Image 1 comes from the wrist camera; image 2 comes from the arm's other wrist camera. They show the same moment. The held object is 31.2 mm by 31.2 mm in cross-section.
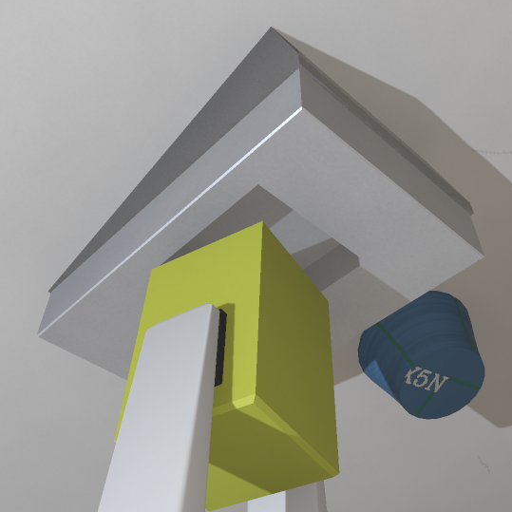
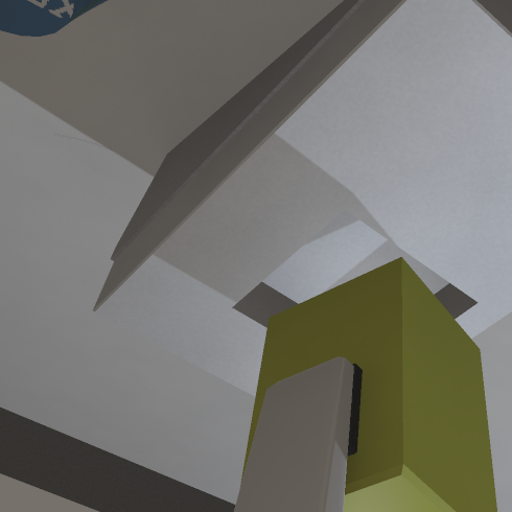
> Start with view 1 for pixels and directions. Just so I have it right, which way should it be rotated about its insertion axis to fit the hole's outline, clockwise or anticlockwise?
Anticlockwise

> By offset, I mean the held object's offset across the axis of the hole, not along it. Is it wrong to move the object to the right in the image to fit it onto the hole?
No

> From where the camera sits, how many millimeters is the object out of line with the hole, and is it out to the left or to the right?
4.9 mm, to the left

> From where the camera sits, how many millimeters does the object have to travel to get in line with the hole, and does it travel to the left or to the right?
4.9 mm, to the right
